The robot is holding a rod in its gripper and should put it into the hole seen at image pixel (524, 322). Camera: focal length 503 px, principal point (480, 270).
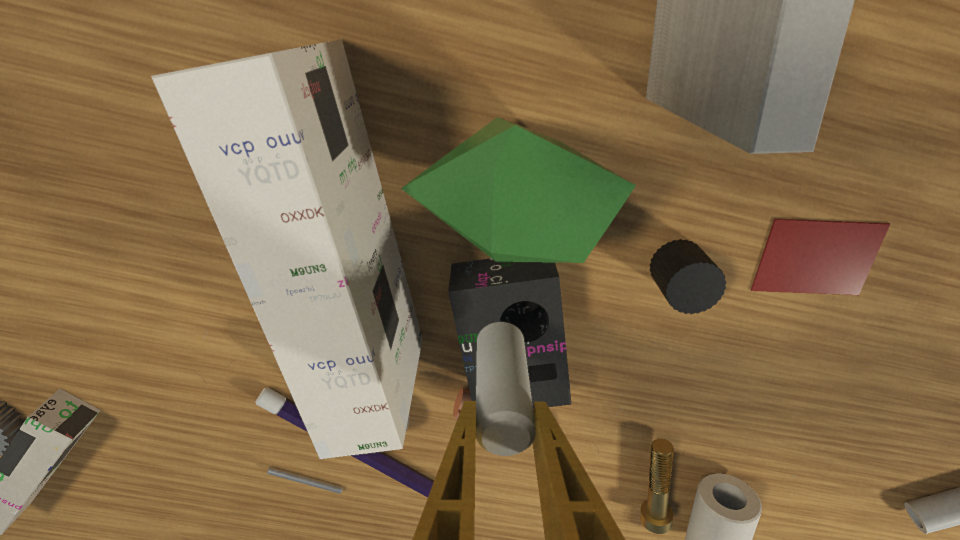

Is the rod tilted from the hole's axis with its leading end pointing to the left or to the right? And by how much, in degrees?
0°

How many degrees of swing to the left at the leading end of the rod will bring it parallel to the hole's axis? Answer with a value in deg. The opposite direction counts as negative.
0

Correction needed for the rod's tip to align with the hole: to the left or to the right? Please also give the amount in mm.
Right, 10.9 mm
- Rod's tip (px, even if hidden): (500, 338)
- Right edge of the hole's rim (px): (549, 320)
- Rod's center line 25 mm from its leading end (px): (502, 377)
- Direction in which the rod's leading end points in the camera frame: [0.00, -0.46, 0.89]
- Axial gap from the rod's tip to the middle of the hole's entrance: 12.3 mm
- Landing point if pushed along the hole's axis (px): (499, 322)
